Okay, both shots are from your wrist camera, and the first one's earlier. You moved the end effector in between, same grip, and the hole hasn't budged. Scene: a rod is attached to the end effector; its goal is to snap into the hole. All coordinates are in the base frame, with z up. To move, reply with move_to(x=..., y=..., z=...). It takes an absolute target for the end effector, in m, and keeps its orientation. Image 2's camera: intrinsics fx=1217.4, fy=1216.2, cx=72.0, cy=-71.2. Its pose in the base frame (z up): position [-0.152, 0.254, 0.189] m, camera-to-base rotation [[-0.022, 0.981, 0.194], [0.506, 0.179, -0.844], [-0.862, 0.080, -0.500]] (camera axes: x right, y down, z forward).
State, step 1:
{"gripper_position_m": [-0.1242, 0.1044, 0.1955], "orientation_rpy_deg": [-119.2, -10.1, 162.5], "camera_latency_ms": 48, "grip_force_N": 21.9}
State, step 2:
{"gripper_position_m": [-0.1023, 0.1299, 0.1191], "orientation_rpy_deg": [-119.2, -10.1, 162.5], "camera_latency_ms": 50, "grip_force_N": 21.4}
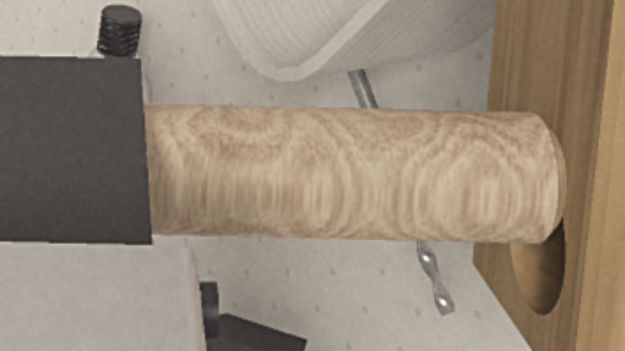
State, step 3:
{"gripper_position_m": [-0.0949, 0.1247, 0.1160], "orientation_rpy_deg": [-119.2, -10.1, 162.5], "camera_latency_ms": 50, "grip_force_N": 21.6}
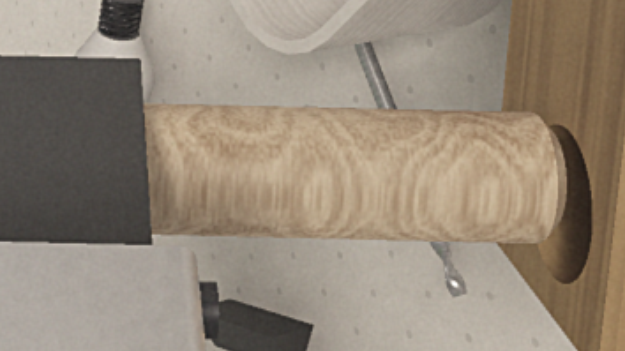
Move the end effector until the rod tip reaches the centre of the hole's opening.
move_to(x=-0.0934, y=0.1285, z=0.1181)
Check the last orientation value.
[-119.2, -10.1, 162.5]
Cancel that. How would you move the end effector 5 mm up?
move_to(x=-0.0949, y=0.1247, z=0.1210)
